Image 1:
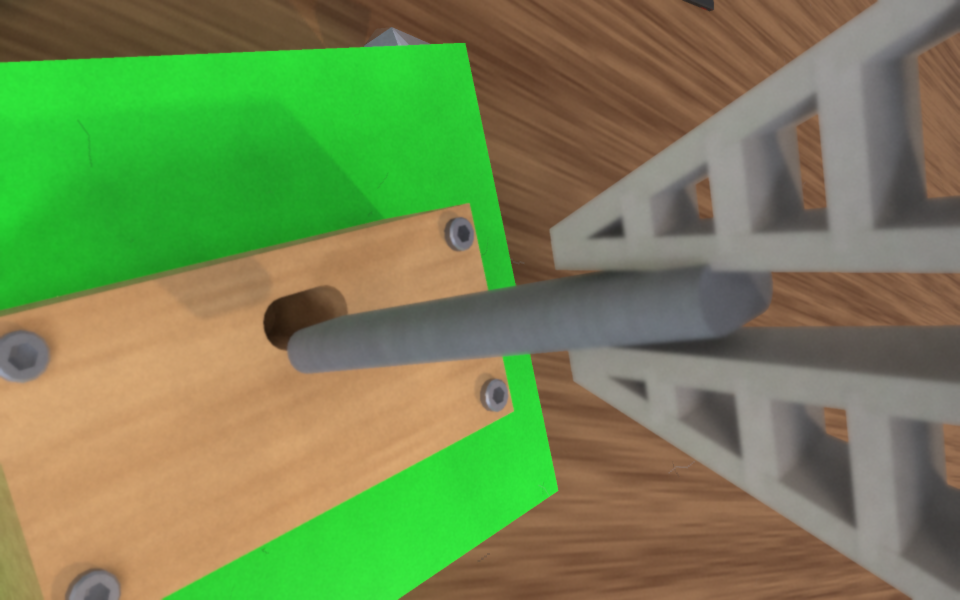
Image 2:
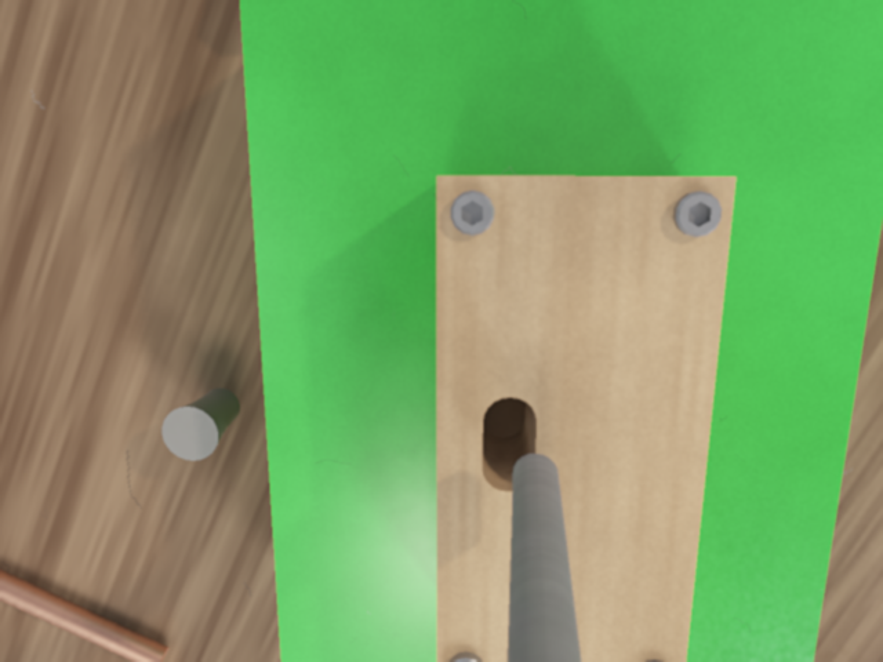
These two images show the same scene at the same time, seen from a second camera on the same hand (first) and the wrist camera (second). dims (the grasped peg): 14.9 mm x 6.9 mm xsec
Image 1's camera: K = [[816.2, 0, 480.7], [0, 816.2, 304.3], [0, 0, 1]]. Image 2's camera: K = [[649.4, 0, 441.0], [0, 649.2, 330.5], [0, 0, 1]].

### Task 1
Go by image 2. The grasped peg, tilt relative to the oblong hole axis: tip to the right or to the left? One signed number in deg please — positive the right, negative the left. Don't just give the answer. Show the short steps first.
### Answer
Tip at (534, 498)
30 mm back along its center line: (540, 630)
If it were straight, that would be at (558, 632)
The difference has a component of 18.3 px to the left
At about 9.32 px/mm, that's 18.3 / 9.32 = 2.0 mm
Its rear end leans asin(2.0 / 30) = 4° that way, so its tip points to the right
Final answer: 4
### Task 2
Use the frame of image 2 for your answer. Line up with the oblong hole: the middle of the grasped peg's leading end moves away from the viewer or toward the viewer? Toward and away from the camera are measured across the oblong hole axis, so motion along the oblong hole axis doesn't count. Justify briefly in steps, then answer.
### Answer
Image 2: tip at (534, 498), oblong hole at (509, 445)
Image 1: tip at (328, 343), oblong hole at (307, 317)
Let g be the gap along the axis, d the offset away from image 2's camera, and s the offset to the right in image 2
s ≈ 2.8 mm
In image 2 it looks 8.4 mm out along the axis: 0.4 g + 0.92 d - 0.03 s = 8.4
In image 1 it looks 2.9 mm out along the axis: 0.55 g - 0.77 d + 0.31 s = 2.9
Solving: g = 10.3 mm, d = 4.7 mm
Final answer: toward
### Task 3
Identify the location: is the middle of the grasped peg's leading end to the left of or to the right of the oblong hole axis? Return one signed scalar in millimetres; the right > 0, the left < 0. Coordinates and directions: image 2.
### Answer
2.8
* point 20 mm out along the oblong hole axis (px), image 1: (381, 312)
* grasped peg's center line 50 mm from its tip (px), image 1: (576, 310)
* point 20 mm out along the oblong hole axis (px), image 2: (516, 503)
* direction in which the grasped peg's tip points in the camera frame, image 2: [0.12, -0.23, 0.97]
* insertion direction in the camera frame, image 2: [0.05, -0.23, 0.97]
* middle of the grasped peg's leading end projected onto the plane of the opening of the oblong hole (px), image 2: (529, 469)
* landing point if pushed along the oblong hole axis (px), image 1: (291, 344)
